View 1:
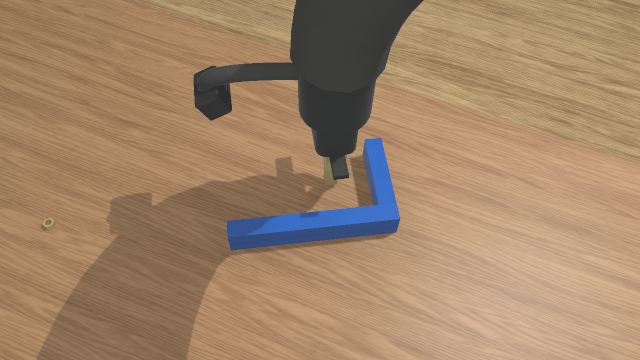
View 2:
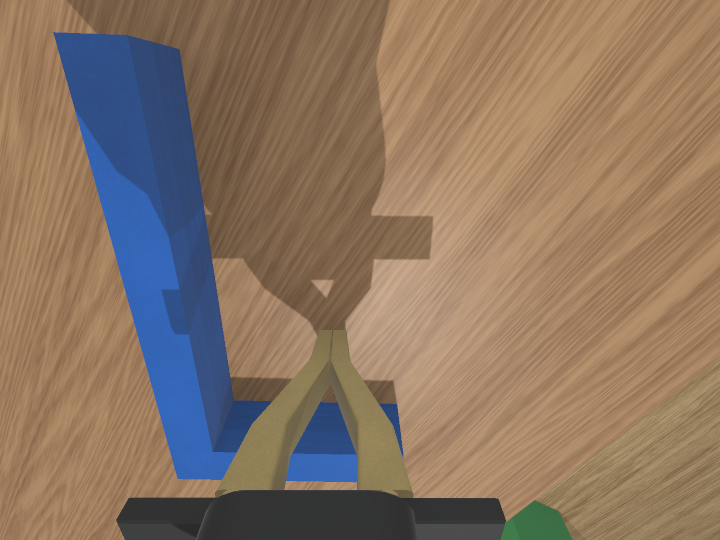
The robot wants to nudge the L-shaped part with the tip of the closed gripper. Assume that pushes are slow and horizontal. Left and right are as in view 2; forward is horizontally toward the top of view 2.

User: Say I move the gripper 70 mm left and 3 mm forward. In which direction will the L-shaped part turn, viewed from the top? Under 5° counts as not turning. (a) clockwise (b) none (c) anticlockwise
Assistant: b
